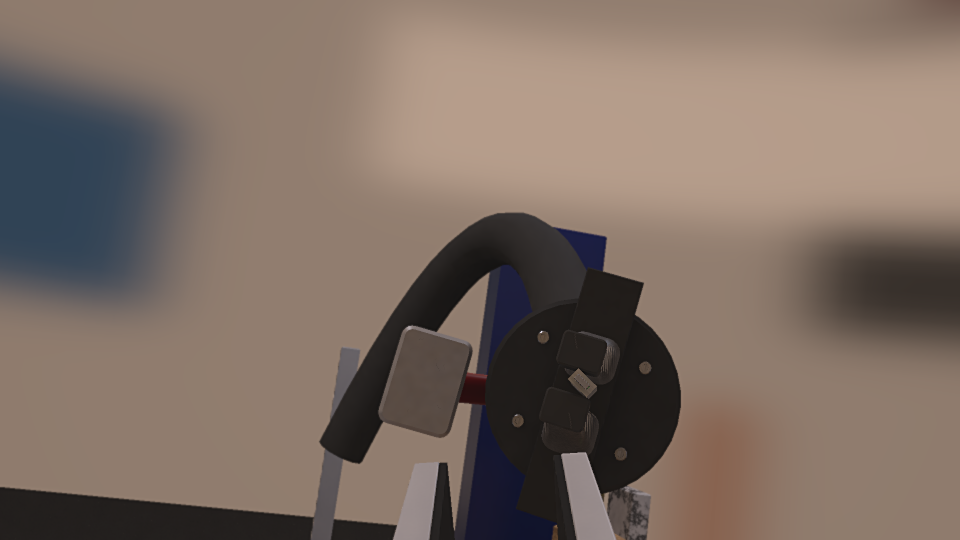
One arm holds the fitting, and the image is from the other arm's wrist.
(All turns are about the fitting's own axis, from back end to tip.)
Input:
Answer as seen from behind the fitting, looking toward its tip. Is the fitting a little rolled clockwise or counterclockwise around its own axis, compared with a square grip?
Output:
Counterclockwise
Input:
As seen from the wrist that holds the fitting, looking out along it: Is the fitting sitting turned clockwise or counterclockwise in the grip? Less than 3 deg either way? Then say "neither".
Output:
Counterclockwise
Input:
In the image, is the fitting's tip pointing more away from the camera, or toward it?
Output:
Toward
